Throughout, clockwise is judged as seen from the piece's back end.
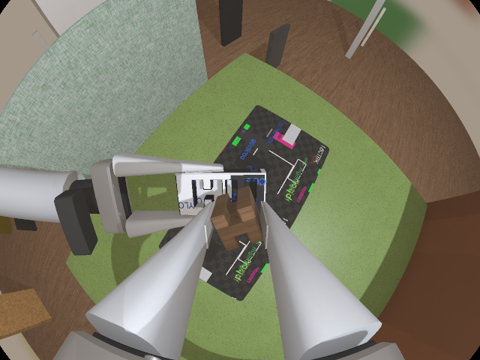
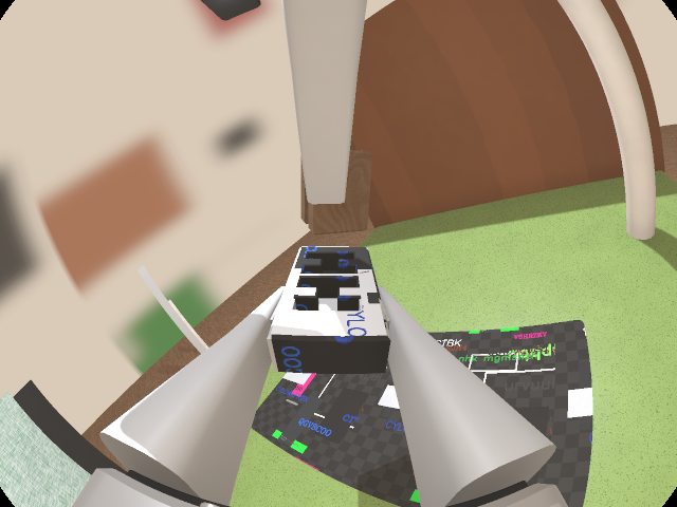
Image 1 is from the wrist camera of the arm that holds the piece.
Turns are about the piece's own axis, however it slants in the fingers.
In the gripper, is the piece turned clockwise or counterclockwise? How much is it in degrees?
20 degrees counterclockwise
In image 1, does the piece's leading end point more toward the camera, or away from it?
Away
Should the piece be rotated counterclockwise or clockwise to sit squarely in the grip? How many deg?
20 degrees clockwise
